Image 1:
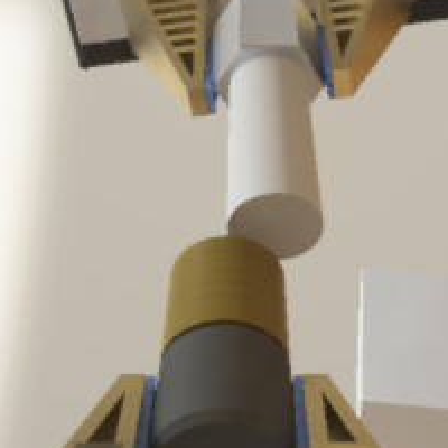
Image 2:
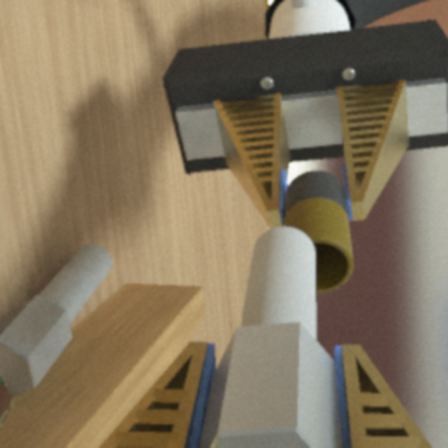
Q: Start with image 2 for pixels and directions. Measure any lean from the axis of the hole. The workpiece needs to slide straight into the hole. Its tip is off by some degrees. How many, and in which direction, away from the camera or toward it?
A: 8 degrees, away from the camera.
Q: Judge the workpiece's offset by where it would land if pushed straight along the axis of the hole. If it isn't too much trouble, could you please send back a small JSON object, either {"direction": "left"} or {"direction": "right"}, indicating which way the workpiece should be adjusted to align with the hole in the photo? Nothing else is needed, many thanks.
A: {"direction": "right"}
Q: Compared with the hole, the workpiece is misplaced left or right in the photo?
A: Left
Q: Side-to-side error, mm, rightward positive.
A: -9 mm
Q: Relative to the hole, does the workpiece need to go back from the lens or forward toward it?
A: Back from the lens, 7 mm.
